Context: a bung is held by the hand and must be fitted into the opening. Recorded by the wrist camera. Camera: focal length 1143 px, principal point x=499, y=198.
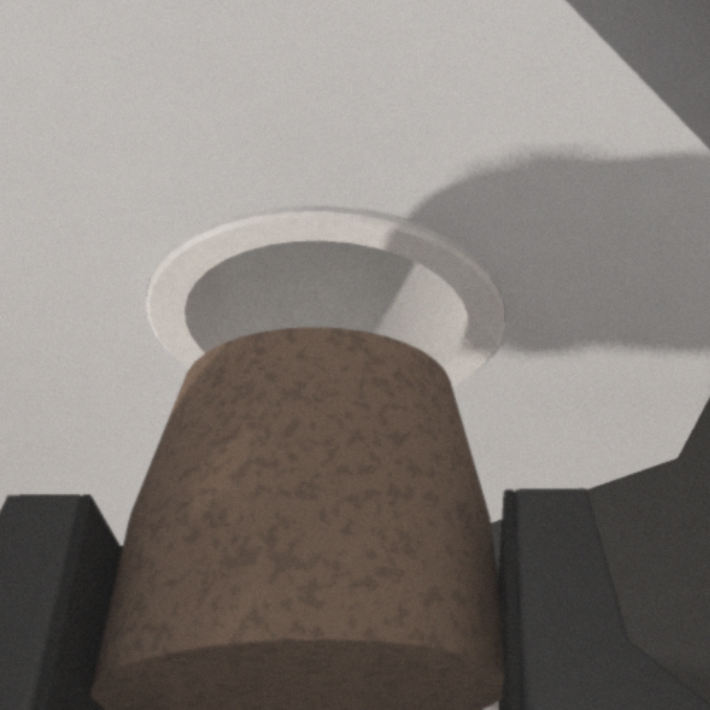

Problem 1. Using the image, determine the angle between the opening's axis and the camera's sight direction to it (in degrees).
57°
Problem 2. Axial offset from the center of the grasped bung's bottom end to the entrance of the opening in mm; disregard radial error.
14.3 mm
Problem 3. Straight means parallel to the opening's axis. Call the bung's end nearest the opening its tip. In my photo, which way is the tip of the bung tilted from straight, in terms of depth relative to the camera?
Toward the camera
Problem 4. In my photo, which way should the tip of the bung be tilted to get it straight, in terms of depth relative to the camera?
Away from the camera
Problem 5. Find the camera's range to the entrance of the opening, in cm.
11.5 cm
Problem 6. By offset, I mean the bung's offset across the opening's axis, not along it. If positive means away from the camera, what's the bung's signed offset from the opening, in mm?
-11.9 mm
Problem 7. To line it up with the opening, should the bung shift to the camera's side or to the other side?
the other side
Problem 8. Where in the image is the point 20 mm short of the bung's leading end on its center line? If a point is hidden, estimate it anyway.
x=308, y=641
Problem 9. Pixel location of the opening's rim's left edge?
x=184, y=315
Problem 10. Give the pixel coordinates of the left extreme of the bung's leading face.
x=184, y=388
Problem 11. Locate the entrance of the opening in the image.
x=328, y=325
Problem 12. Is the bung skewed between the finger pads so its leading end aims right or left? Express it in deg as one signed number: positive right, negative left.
-2
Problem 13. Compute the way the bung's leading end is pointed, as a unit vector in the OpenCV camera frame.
[-0.05, -0.81, 0.58]
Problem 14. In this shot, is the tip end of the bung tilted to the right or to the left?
It's tilted to the left.
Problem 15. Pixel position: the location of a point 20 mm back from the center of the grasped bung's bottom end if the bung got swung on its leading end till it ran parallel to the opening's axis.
x=298, y=636
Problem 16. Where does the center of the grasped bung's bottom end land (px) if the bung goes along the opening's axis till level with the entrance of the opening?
x=331, y=254
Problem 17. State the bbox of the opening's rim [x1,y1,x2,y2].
[185, 241, 467, 395]
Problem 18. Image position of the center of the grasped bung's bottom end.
x=319, y=392
